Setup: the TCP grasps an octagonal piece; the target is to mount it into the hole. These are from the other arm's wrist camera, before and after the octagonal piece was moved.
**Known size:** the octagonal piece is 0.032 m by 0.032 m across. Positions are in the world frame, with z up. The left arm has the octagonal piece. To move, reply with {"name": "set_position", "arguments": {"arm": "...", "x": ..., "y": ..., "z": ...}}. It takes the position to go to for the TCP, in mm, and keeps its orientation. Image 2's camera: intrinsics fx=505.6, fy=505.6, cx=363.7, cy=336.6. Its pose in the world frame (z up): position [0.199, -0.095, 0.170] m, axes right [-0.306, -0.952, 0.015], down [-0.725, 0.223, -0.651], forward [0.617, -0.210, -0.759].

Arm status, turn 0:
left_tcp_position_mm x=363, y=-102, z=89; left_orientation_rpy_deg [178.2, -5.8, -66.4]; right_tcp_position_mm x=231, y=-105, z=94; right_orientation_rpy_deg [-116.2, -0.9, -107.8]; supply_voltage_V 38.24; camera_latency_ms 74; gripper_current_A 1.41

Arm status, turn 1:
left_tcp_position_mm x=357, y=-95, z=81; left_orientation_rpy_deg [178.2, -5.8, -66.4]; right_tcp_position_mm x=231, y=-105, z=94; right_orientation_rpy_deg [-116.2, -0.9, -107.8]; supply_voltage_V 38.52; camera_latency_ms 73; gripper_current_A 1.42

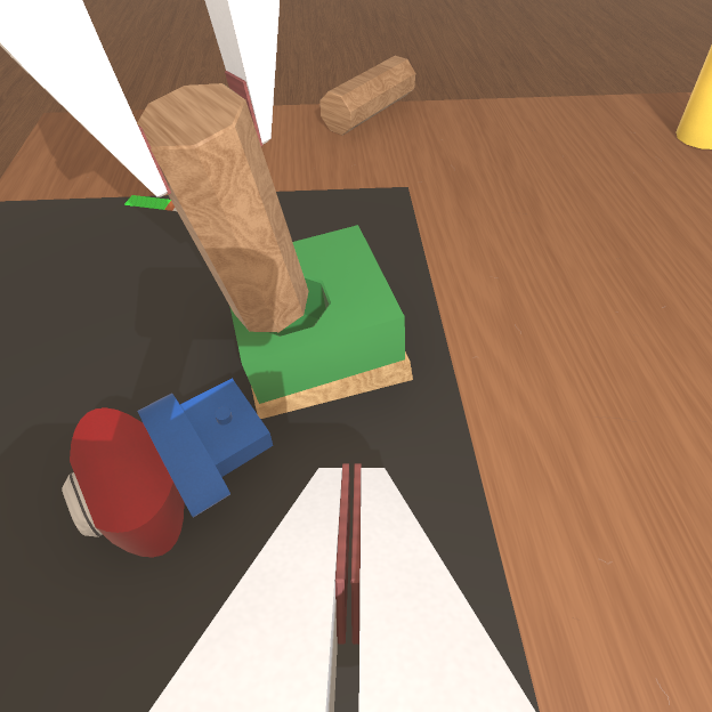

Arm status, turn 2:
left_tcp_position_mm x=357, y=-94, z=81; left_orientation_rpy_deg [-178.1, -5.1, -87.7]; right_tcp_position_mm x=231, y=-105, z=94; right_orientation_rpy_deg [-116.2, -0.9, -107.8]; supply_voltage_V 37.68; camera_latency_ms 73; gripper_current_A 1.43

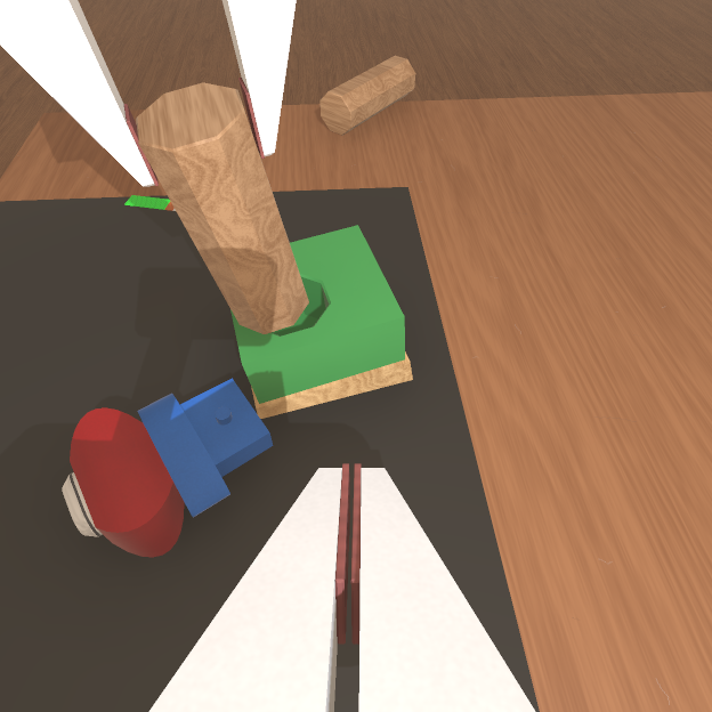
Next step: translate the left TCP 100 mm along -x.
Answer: {"name": "set_position", "arguments": {"arm": "left", "x": 257, "y": -94, "z": 81}}
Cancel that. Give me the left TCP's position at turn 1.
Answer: x=357, y=-95, z=81
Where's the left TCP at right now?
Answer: x=357, y=-94, z=81
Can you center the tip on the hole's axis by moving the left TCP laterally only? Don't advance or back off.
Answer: {"name": "set_position", "arguments": {"arm": "left", "x": 357, "y": -101, "z": 82}}
